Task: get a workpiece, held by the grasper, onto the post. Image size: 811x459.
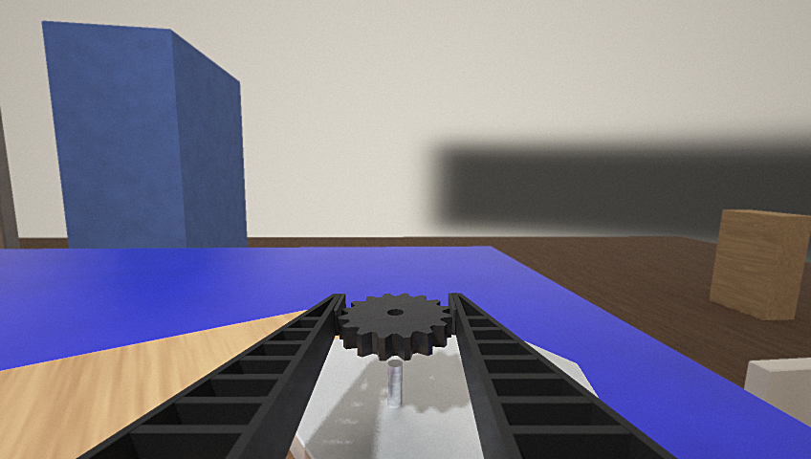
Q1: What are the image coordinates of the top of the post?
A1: [395, 363]

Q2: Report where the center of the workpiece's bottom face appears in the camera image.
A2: [395, 332]

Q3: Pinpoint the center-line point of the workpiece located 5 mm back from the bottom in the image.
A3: [395, 319]

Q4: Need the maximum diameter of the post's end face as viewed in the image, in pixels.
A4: 15

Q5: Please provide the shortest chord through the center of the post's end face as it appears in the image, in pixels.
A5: 8

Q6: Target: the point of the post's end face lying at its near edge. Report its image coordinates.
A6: [395, 367]

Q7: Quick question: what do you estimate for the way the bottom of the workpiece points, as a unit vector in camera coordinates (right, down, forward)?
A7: [0.01, 0.98, 0.18]

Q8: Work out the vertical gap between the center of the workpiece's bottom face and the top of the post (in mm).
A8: 13

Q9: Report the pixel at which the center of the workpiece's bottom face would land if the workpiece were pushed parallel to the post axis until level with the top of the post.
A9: [395, 363]

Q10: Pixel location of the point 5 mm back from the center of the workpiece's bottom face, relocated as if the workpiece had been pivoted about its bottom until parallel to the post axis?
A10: [396, 319]

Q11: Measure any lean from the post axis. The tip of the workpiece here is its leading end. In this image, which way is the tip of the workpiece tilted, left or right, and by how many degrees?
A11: Right, 2 degrees
